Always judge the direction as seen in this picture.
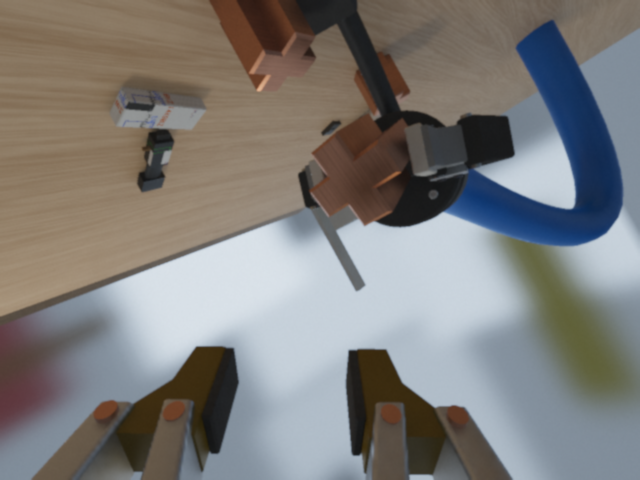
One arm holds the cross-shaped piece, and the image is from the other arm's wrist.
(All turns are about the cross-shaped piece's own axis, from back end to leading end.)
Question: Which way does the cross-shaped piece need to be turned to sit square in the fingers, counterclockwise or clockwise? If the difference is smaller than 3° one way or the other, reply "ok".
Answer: clockwise

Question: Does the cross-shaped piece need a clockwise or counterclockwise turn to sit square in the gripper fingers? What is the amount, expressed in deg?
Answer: clockwise, 17.7°
